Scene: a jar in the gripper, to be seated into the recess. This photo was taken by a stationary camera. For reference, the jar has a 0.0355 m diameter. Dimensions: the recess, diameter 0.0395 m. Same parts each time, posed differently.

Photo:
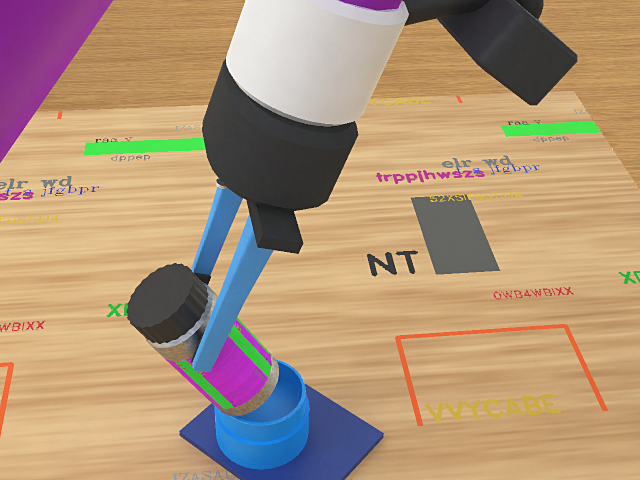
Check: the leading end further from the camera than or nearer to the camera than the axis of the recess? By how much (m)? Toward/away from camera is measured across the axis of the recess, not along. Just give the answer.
0.004 m nearer
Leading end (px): (248, 385)

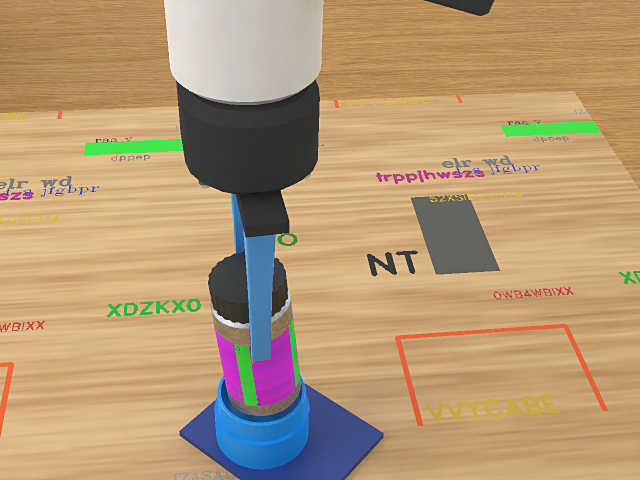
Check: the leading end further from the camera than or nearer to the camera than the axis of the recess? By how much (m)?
0.001 m nearer
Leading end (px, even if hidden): (264, 389)

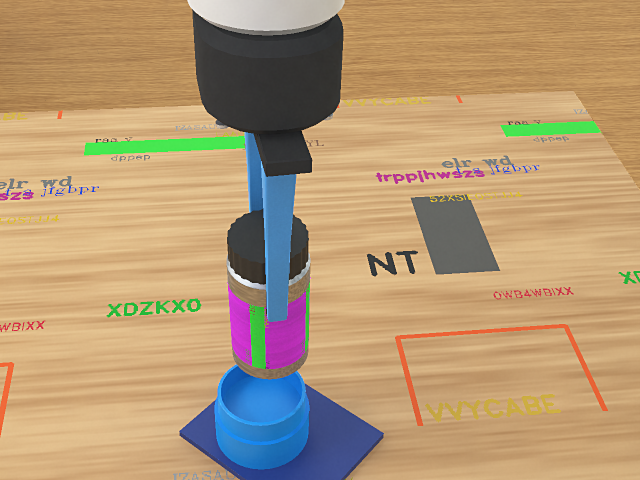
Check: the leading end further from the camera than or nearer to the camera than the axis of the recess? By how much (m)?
0.001 m further
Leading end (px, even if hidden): (270, 352)

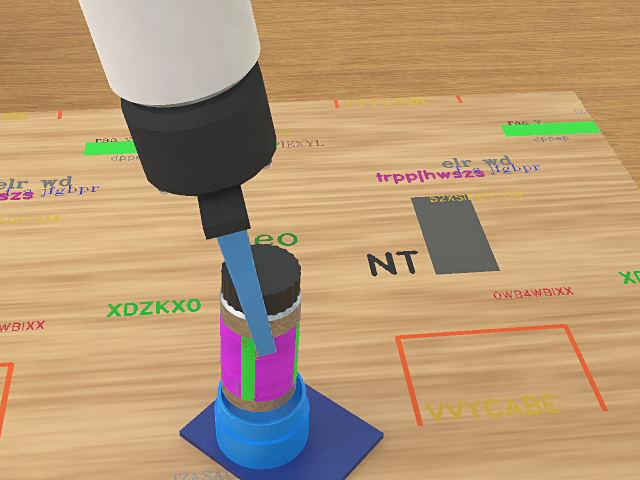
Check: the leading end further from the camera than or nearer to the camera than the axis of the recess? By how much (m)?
0.004 m nearer
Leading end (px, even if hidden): (258, 385)

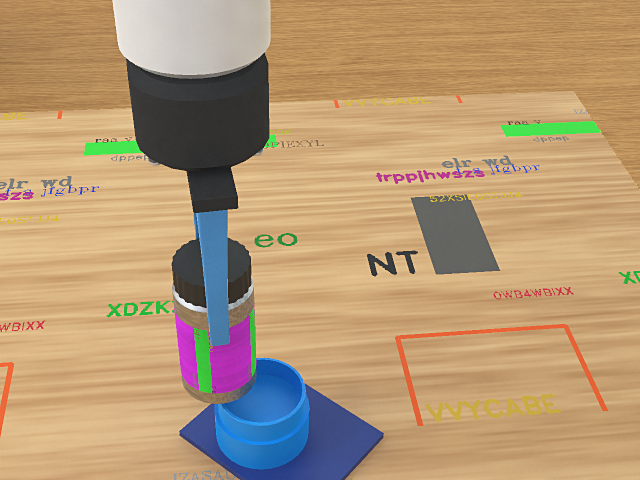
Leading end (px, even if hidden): (219, 378)

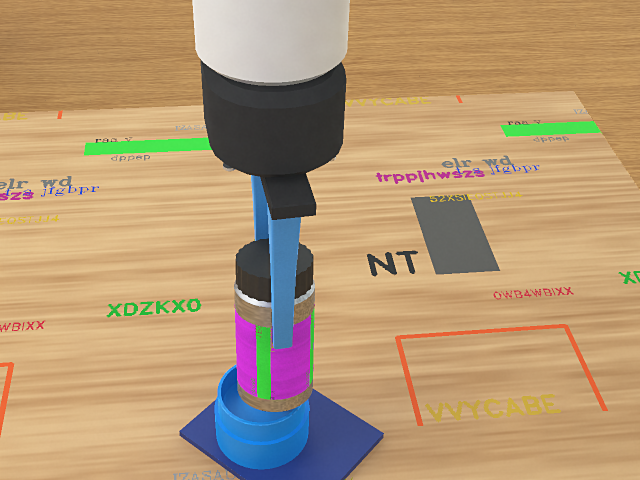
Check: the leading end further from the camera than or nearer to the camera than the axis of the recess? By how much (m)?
0.007 m nearer
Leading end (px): (275, 389)

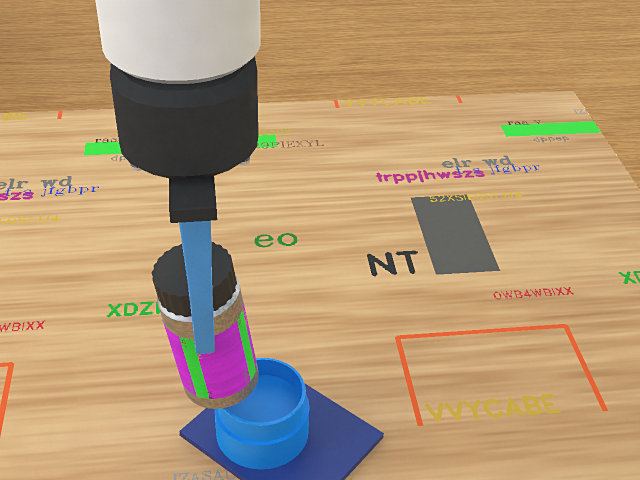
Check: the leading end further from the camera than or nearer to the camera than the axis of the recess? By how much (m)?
0.004 m nearer
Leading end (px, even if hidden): (221, 380)

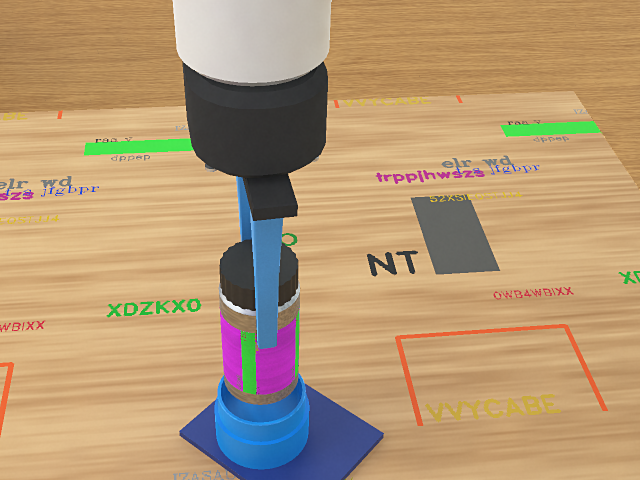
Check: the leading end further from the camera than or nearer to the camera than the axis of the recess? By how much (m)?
0.000 m
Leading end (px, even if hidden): (261, 378)
